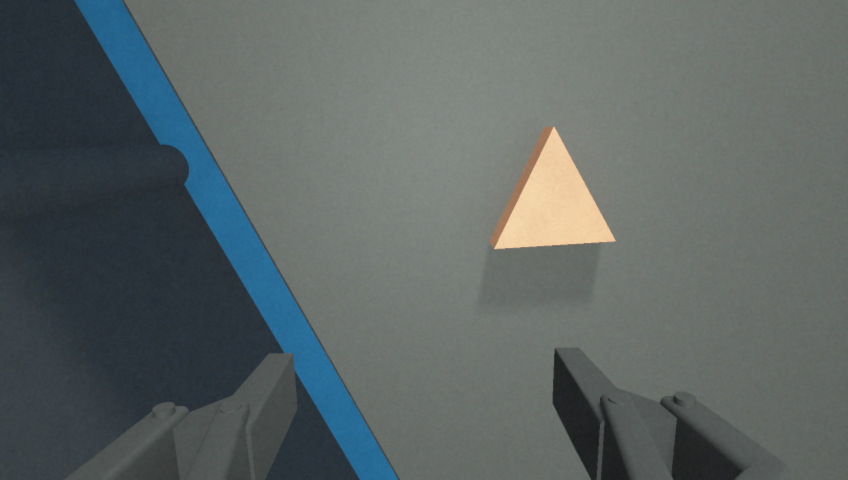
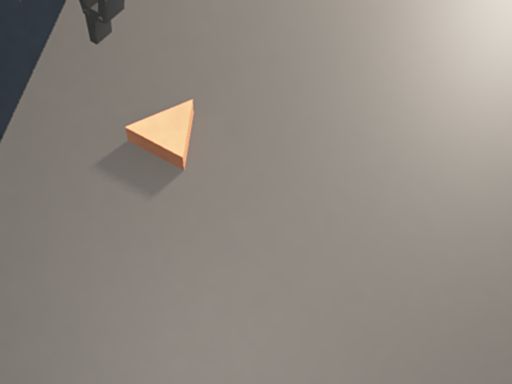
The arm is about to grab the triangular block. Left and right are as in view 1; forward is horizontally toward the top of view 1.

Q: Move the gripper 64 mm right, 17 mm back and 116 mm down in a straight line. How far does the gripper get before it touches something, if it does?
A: All the way
